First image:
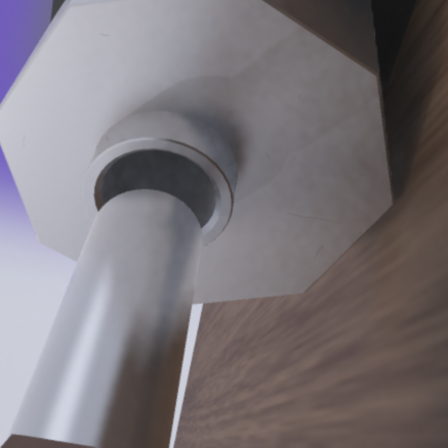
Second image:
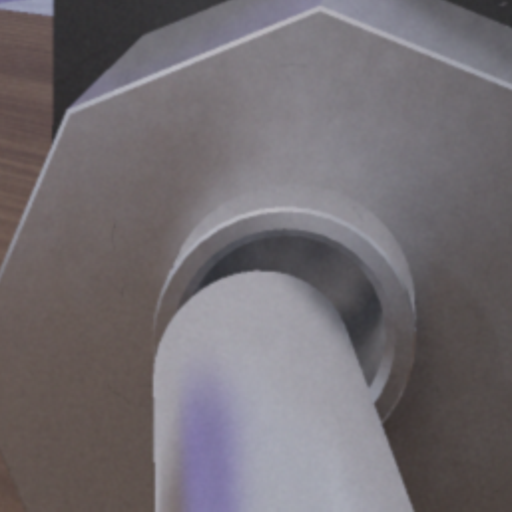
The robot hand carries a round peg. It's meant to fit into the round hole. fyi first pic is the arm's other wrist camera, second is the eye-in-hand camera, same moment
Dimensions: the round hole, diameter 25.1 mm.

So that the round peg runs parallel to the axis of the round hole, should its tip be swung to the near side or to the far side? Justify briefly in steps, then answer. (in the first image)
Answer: If it were straight, the round peg would be seen about 43° from end-on
It's seen about 32° from end-on
Its back end leans 43 - 32 = 11° to the near side, so its tip points to the far side
So: near side
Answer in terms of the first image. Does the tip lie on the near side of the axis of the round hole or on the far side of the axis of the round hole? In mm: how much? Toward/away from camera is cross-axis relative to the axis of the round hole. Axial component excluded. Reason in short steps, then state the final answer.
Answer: The first image: tip at (147, 238), round hole at (157, 200)
The second image: tip at (254, 368), round hole at (284, 339)
Let g be the gap along the axis, d the offset away from the first image's camera, and s the offset to the right in the first image
s ≈ -0.1 mm
In the first image it looks 8.1 mm out along the axis: 0.64 g + 0.76 d = 8.1
In the second image it looks -2.8 mm across the axis (right is positive): -0.99 d + 0.14 s = -2.8
Solving: g = 9.3 mm, d = 2.8 mm
So: far side, 2.8 mm
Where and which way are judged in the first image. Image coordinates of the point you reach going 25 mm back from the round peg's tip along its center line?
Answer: (126, 311)
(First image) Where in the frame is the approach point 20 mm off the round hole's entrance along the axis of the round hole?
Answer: (140, 264)
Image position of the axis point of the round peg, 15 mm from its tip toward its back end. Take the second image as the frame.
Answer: (265, 427)
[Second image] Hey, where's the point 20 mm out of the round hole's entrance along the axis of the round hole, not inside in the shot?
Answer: (269, 412)
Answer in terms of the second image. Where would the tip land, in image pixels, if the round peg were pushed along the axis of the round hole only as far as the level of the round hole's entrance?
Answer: (261, 337)
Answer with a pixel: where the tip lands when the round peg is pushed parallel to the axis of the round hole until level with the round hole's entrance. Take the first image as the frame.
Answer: (154, 209)
